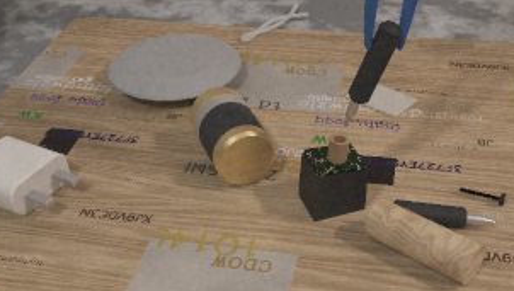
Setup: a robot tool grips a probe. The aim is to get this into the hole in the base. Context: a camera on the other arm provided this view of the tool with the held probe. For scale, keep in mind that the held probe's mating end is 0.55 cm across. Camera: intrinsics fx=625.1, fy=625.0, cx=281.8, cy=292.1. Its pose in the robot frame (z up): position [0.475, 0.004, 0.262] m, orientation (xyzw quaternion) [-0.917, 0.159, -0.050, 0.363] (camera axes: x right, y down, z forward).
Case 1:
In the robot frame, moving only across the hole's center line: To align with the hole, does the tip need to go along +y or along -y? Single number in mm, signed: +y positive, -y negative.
-3.9

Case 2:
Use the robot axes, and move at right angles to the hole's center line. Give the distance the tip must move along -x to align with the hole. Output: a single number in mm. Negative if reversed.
+3.6

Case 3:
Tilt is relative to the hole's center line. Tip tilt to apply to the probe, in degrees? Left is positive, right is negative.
-16°

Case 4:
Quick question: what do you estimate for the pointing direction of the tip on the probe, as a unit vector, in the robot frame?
[-0.35, 0.10, -0.93]

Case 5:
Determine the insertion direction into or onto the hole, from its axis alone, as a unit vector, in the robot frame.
[-0.09, 0.00, -1.00]

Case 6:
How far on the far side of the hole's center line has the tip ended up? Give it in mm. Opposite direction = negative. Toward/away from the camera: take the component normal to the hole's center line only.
+5.1

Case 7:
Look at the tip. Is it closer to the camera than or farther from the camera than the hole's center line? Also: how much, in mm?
5.1 mm farther

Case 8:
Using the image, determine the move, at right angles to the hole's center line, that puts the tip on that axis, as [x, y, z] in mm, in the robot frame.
[-3.6, -3.9, 0.3]

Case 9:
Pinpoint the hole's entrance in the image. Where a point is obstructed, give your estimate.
(339, 139)

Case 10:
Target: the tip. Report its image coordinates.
(344, 125)

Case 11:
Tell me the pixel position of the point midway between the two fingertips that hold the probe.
(383, 48)

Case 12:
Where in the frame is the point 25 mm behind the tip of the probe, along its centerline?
(364, 83)

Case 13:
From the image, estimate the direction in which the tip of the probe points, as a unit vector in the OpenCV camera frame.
[-0.34, 0.66, 0.67]

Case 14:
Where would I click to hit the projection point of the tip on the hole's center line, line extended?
(341, 129)
